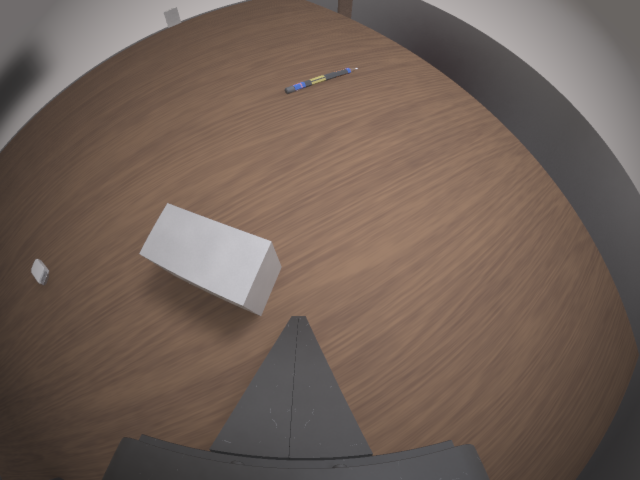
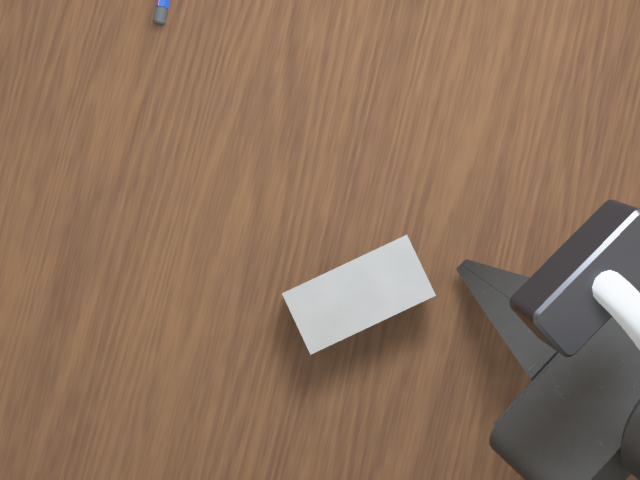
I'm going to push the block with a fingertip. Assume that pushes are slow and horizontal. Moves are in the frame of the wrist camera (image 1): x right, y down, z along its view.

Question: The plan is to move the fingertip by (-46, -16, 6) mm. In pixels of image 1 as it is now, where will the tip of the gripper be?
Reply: (232, 291)

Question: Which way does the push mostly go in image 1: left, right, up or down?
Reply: left

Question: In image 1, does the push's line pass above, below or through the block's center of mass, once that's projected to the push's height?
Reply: Below it

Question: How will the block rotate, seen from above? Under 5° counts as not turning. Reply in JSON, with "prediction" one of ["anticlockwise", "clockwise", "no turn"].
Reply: {"prediction": "clockwise"}

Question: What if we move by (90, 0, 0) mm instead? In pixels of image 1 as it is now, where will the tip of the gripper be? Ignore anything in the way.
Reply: (430, 314)

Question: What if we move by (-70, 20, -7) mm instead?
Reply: (199, 343)
